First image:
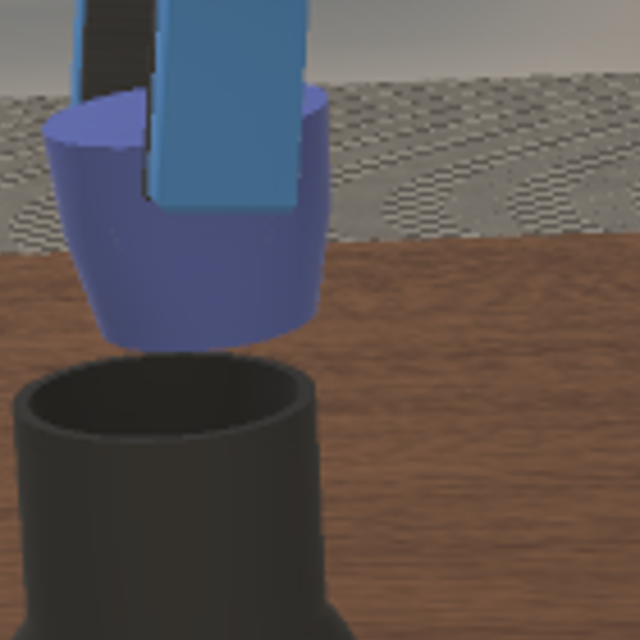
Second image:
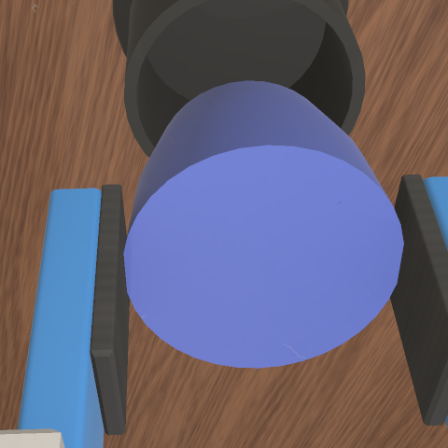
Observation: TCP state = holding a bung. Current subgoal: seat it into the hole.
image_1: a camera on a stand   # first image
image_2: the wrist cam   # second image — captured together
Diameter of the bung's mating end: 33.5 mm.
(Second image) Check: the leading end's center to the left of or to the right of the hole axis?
left
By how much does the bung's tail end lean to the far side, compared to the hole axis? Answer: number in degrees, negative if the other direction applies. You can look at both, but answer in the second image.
-3.4
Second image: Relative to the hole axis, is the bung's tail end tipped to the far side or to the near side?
near side
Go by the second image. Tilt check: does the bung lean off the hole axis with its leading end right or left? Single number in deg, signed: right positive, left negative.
-0.7
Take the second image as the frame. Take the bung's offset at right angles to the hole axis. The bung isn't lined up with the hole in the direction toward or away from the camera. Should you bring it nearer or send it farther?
Nearer
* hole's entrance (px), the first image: [163, 394]
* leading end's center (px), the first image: [208, 318]
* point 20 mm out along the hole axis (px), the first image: [154, 238]
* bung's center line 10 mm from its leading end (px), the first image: [199, 241]
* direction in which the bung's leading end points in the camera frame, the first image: [0.12, 0.98, 0.16]
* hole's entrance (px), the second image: [244, 97]
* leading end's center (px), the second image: [245, 162]
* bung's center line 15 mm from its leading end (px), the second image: [254, 217]
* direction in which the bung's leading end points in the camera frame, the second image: [-0.01, -0.60, 0.80]
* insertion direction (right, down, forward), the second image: [-0.01, -0.64, 0.77]
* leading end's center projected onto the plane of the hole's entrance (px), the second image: [241, 131]
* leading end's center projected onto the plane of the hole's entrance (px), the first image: [212, 389]
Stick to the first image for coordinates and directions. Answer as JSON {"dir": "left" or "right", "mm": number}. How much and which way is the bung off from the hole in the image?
{"dir": "right", "mm": 6.1}
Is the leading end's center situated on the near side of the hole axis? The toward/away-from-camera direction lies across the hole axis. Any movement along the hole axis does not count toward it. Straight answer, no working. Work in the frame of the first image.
no
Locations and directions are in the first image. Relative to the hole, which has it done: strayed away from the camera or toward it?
away
